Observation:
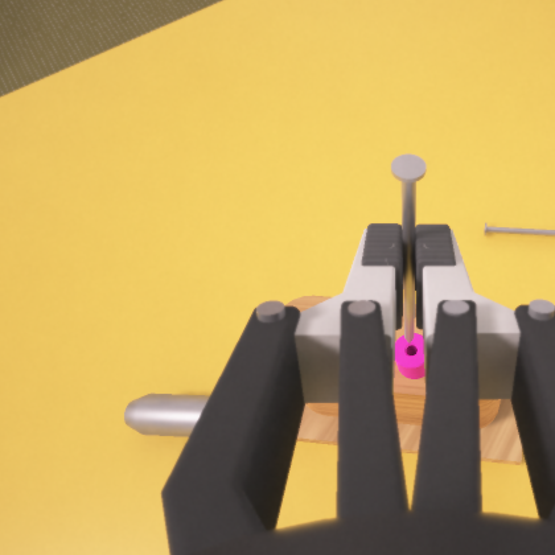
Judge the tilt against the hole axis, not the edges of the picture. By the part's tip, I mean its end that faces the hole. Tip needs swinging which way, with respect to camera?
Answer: Away from the camera.

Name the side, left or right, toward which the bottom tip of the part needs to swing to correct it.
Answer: right

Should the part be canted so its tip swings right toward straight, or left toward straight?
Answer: Right
